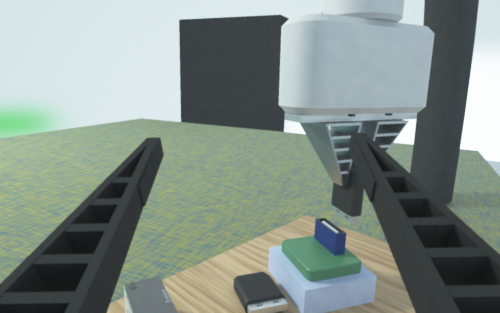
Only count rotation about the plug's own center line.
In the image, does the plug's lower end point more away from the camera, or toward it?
away
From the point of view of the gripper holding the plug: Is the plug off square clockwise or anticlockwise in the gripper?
clockwise
